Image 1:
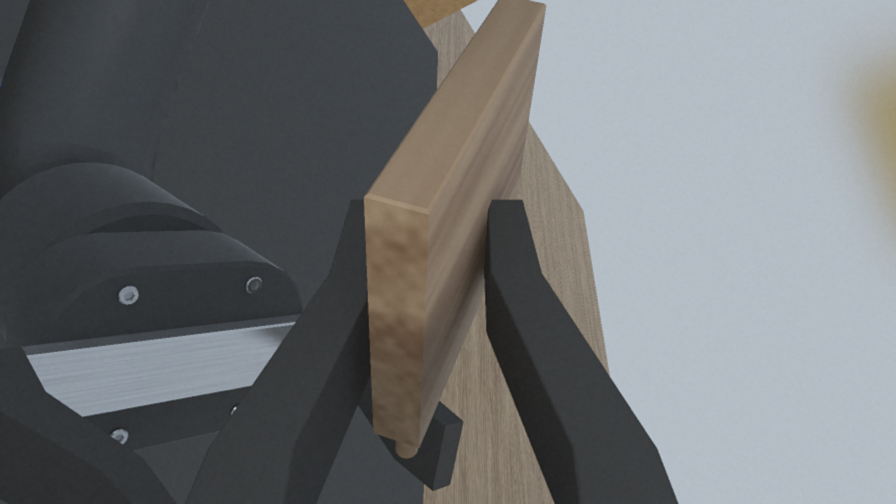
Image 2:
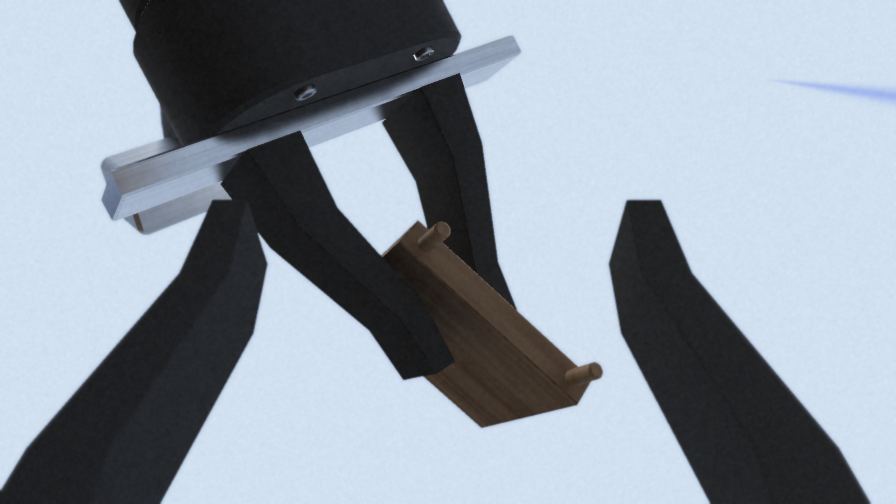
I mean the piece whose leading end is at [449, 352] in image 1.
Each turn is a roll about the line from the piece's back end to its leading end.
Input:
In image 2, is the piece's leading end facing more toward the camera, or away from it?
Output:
toward

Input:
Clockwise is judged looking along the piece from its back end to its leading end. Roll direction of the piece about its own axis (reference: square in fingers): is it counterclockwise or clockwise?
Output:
clockwise

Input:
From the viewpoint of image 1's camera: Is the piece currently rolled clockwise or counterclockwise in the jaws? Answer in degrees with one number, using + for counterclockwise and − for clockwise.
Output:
-19
